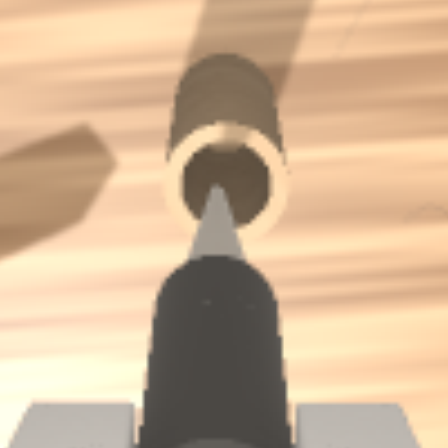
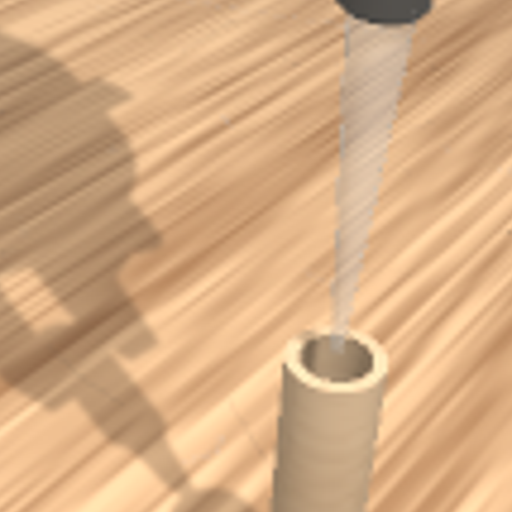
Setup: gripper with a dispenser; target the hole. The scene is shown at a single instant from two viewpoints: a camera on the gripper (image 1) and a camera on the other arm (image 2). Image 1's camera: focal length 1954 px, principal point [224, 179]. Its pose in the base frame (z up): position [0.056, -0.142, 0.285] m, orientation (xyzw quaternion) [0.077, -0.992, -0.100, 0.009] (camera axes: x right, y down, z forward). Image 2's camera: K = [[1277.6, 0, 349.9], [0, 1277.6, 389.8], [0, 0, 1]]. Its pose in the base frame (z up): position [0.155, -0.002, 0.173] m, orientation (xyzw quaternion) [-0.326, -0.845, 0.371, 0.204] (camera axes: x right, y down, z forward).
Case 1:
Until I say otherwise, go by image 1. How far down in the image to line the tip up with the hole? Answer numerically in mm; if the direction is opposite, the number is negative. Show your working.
Tip at [217, 193], hole at [226, 185]
Gap along the axis ≈ 2.5 mm
Pushed straight in, it lands at [217, 188]
Its miss has a component of 3.6 px down in the image
Scale that way ≈ 8.3 px/mm
Offset = 3.6 / 8.3 = 0.4 mm
=> -0.4

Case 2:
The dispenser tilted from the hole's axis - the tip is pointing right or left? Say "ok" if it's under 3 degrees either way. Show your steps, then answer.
Tip at [217, 193]
50 mm back along its center line: [216, 311]
If it were straight, that would be at [216, 305]
The difference has a component of 0.0 px right
At about 10.91 px/mm, that's 0.0 / 10.91 = 0.0 mm
Its back end leans asin(0.0 / 50) = 0° that way
=> ok
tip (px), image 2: [336, 349]
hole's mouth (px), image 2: [336, 358]
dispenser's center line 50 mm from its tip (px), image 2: [381, 9]
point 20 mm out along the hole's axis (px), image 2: [351, 240]
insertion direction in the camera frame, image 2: [-0.10, 0.76, 0.64]
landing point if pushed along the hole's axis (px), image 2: [334, 362]

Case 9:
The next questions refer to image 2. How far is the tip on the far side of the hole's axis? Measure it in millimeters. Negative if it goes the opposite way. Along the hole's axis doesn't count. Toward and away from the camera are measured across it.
-1.1

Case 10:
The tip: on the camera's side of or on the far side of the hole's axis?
camera's side
